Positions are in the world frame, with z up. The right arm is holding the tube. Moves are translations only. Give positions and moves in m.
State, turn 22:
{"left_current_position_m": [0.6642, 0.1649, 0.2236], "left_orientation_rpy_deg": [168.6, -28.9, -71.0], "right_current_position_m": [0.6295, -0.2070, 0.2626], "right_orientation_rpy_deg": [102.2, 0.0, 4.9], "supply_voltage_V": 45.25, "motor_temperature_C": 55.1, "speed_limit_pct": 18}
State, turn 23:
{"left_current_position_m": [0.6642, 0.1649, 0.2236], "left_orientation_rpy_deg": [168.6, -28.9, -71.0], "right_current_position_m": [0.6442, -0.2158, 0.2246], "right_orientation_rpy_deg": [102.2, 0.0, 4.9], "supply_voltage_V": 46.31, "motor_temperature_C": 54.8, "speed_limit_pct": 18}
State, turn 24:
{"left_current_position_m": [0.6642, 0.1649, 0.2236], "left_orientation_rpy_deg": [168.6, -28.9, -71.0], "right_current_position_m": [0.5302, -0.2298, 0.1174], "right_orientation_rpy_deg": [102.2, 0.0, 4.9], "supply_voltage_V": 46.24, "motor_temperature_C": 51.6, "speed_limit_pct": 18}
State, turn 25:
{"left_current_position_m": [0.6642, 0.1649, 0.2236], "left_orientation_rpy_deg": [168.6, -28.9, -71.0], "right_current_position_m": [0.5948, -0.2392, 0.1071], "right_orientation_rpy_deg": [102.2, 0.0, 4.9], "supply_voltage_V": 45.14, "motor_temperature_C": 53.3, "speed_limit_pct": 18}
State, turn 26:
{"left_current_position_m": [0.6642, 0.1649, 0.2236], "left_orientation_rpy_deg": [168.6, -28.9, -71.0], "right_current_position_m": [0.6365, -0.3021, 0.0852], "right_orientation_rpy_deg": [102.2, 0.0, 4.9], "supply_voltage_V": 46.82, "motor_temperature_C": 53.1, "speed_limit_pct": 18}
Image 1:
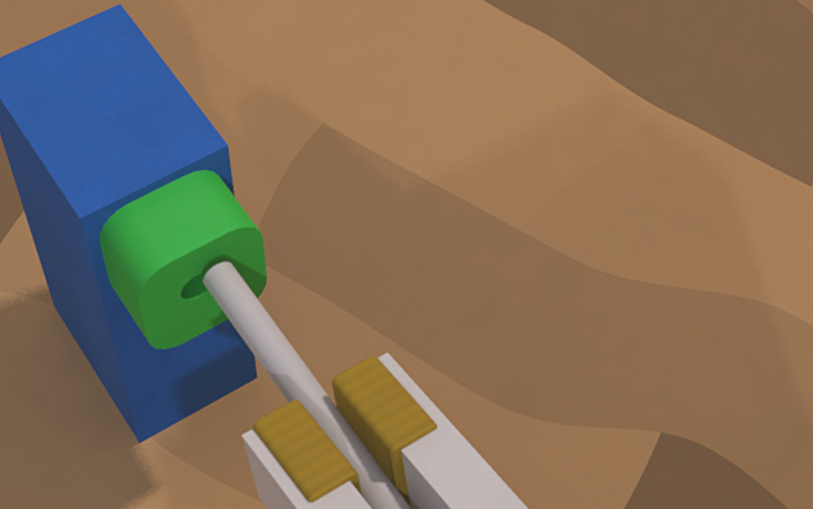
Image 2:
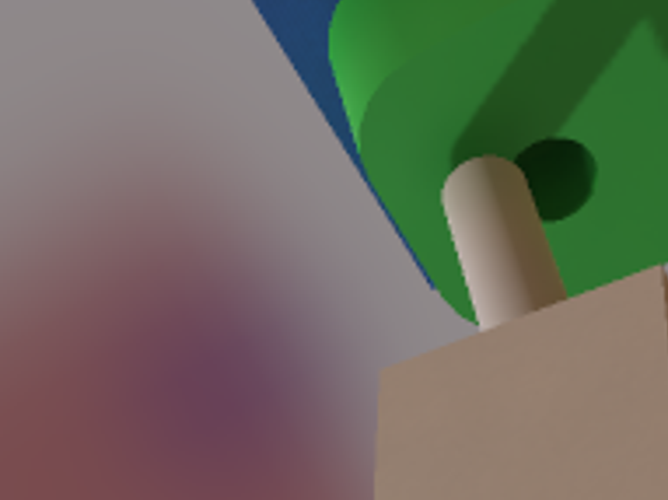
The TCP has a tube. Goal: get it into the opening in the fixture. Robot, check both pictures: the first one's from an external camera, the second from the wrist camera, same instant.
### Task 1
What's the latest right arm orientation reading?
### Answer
[102.2, 0.0, 4.9]

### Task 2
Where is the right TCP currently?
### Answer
[0.6365, -0.3021, 0.0852]
